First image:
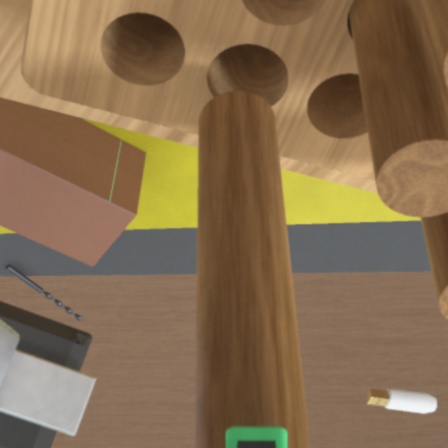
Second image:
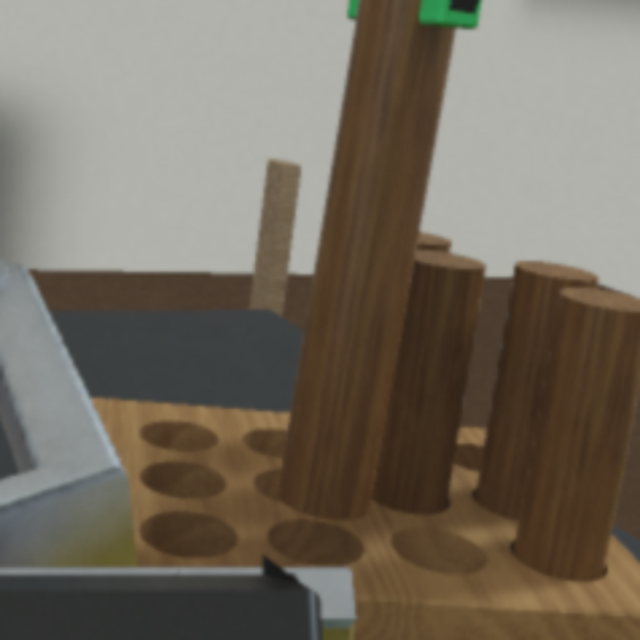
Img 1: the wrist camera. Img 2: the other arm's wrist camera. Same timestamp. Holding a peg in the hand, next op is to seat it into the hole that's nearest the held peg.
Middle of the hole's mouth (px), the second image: [315, 541]
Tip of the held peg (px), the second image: [323, 500]
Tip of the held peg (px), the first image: [237, 123]
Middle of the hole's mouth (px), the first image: [247, 79]
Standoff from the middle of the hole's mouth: 10.2 mm
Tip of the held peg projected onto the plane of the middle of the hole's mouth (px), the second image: [315, 554]
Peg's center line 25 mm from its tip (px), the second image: [347, 362]

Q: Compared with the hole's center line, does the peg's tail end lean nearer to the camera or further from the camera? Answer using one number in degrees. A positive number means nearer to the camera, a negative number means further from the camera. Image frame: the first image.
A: 1

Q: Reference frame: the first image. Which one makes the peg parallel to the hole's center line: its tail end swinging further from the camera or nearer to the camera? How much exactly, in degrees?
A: Further, 1°

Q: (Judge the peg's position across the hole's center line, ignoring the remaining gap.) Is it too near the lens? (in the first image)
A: No

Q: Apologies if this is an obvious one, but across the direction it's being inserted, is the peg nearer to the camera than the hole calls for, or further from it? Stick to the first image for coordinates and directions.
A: further
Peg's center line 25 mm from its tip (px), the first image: [240, 202]
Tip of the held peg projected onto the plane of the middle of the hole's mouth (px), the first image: [238, 95]
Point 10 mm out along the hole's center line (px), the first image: [247, 107]
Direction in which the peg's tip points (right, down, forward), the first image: [-0.04, -0.69, 0.72]

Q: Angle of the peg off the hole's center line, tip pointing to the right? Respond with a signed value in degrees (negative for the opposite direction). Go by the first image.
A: -3

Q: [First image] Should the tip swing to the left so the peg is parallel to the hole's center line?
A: No
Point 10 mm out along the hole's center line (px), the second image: [322, 490]
